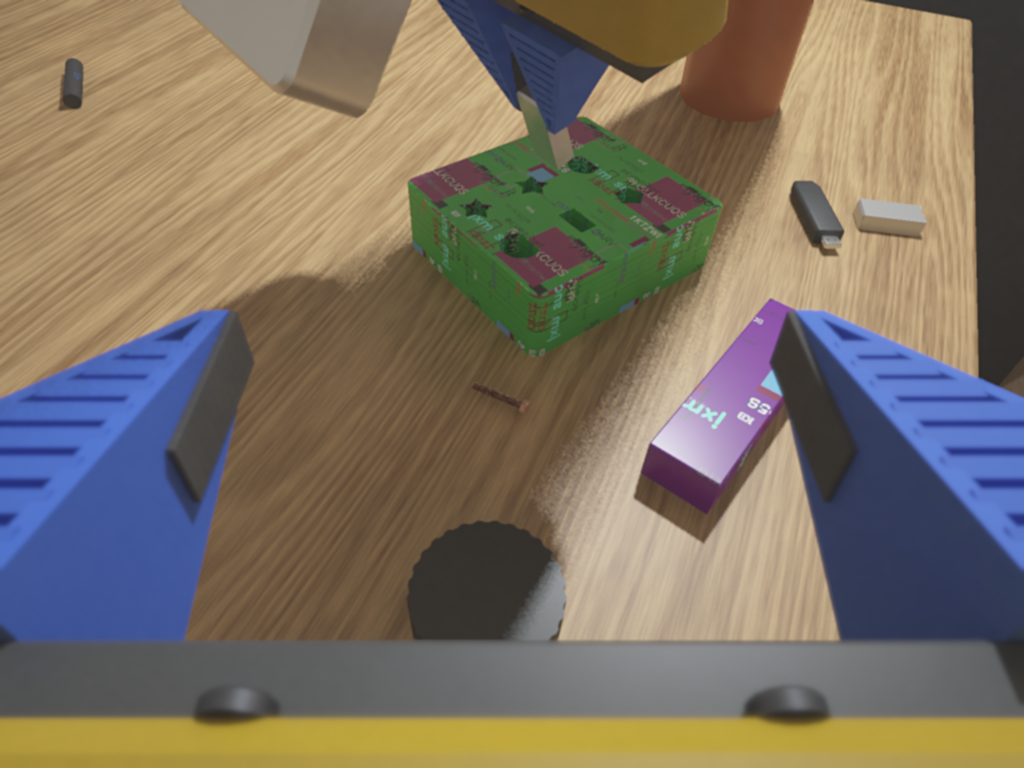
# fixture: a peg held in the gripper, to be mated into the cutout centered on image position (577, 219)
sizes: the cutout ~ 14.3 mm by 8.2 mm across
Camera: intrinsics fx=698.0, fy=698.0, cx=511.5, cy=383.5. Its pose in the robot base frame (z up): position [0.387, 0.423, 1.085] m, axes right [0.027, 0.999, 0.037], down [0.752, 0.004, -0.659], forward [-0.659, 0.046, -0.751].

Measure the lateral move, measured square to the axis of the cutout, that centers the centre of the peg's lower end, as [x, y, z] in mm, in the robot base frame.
[5.1, 10.9, 0.0]

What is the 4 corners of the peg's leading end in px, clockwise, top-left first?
[537, 154], [550, 144], [571, 158], [558, 169]

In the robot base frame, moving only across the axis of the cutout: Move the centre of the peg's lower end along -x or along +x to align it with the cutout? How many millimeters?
5 mm +x

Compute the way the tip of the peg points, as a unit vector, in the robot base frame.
[-0.22, 0.29, -0.93]

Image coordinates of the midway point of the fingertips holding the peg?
[542, 114]

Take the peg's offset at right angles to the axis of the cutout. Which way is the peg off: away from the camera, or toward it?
away

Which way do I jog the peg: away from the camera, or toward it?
toward

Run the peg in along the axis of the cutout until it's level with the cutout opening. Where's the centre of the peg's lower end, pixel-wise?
[549, 211]

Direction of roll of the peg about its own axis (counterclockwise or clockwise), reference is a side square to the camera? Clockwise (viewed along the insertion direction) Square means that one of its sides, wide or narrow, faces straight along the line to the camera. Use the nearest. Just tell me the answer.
Counterclockwise

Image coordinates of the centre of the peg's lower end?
[554, 156]

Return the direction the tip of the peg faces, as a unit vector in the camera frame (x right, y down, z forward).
[0.25, 0.45, 0.86]

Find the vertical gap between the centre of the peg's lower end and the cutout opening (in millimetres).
25

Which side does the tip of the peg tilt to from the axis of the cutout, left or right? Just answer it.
Right

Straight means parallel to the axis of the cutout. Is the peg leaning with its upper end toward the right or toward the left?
Its upper end is leaning toward the left.

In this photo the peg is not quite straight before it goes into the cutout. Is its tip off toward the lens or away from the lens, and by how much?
Away from the lens, 15°

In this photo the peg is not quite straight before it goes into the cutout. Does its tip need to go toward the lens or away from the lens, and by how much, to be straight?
Toward the lens, 15°

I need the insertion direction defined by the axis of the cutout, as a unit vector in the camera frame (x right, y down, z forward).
[-0.04, 0.66, 0.75]
